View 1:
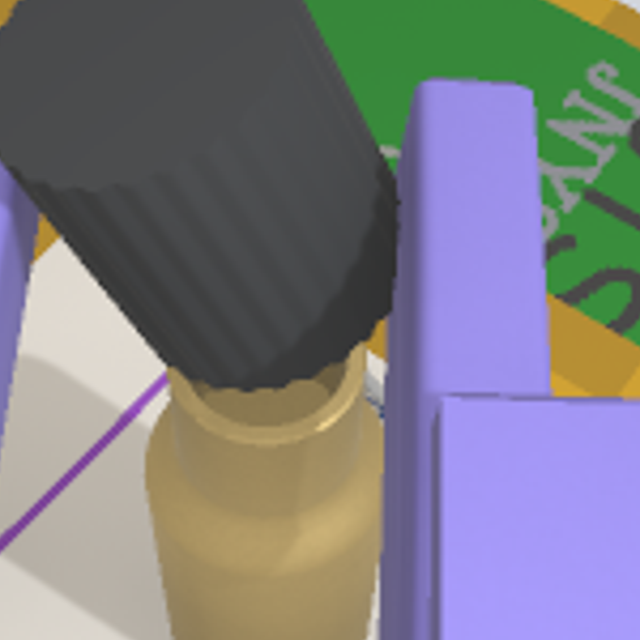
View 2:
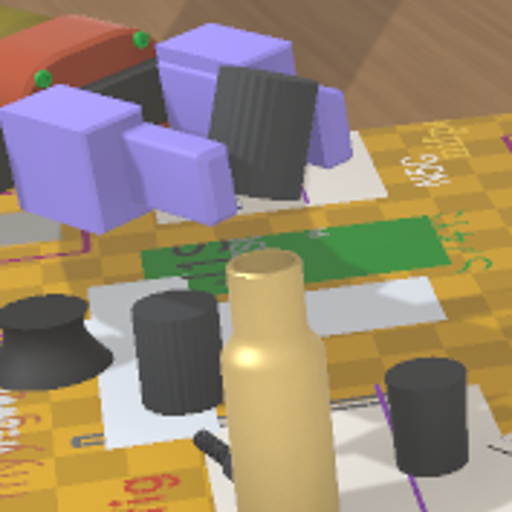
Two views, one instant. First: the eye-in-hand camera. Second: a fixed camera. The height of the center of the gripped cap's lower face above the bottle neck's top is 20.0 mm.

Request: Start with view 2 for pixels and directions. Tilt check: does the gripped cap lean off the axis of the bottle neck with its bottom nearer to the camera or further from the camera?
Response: nearer
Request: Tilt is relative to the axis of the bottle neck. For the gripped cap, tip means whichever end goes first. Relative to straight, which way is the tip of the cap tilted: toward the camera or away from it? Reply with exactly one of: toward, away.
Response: toward
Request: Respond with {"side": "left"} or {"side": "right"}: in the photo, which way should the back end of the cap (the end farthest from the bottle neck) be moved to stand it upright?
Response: {"side": "left"}
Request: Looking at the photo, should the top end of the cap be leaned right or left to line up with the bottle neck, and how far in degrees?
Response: Left, 15°
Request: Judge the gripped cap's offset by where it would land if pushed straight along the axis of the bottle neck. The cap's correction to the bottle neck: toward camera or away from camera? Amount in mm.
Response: Toward camera, 0.7 mm.
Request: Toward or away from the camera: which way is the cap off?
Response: Away from the camera
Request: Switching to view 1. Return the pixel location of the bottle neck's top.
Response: (266, 354)
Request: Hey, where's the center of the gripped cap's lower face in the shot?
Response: (271, 262)
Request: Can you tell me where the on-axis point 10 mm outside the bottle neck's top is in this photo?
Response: (265, 304)
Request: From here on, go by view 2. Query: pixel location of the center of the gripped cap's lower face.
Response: (250, 191)
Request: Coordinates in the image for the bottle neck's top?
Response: (263, 262)
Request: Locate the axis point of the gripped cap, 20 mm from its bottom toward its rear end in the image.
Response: (262, 117)
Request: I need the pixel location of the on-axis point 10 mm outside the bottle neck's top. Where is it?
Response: (260, 227)
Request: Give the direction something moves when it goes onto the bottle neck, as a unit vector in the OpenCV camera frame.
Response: [0.02, 0.93, 0.36]
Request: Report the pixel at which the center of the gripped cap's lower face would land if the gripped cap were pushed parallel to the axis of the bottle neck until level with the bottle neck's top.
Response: (257, 261)
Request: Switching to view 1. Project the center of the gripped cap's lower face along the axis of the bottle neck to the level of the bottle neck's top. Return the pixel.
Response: (272, 367)
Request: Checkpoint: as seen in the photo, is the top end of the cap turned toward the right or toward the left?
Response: left
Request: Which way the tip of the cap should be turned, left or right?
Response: It should be turned to the left.
